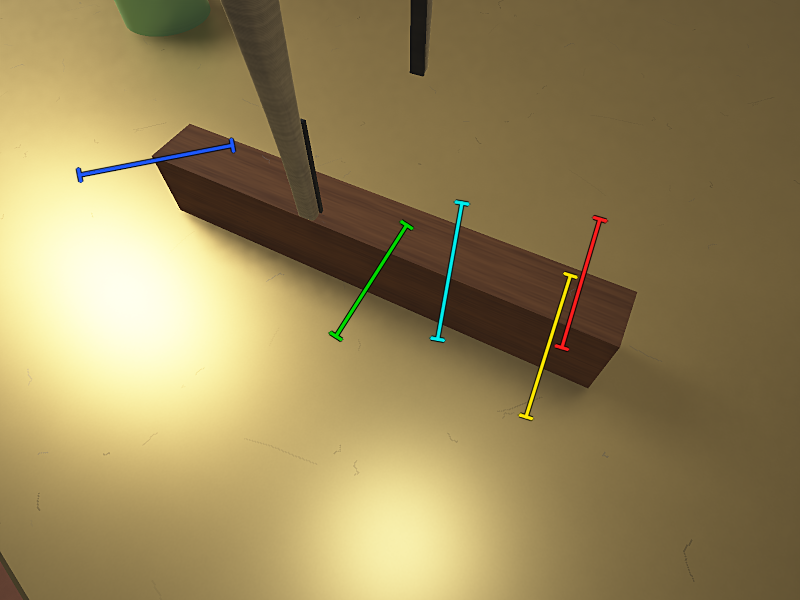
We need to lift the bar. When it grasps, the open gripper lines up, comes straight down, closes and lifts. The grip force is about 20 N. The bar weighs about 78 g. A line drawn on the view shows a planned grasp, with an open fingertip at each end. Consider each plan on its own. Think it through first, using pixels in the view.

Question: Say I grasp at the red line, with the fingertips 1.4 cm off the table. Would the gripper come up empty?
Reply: Open fingertips: [561, 347] and [599, 219]
Way in: a finger hits the bar at [583, 325].
Answer: Yes.

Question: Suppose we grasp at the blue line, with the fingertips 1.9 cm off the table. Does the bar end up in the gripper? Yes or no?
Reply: Open fingertips: [79, 175] and [232, 145]
Way in: clear.
The fingers overlap it by 1.2 cm from their tips.
They only catch its edge, so the first finger pushes it aside.
Answer: No
